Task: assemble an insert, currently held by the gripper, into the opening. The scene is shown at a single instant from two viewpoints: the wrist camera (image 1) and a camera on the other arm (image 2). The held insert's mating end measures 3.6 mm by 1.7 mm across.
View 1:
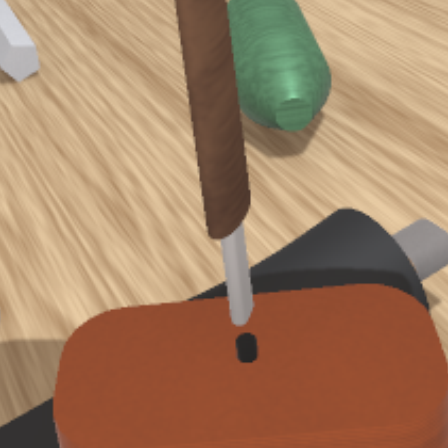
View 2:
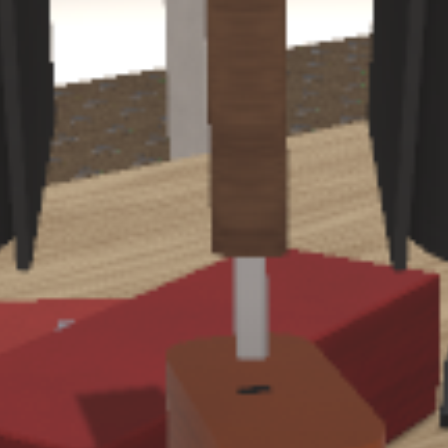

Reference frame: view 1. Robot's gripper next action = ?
Roll the insert 21.1° counterclockwise, as seen from its tail end. Then push it straight in.
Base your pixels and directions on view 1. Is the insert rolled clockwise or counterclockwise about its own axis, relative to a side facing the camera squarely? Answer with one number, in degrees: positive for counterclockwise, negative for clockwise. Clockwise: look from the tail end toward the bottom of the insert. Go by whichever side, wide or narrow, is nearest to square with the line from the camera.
-23.2
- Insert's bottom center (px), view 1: (242, 313)
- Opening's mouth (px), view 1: (246, 347)
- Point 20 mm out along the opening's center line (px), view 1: (224, 179)
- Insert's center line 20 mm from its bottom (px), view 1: (219, 141)
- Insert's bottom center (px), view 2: (251, 356)
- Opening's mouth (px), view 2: (254, 389)
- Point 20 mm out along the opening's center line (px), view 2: (251, 218)
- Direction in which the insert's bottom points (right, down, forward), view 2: [0.02, 0.96, 0.29]
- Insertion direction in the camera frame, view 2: [0.02, 0.96, 0.29]
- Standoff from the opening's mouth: 4.0 mm
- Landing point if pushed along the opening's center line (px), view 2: (252, 390)
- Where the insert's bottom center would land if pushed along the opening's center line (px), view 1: (246, 345)
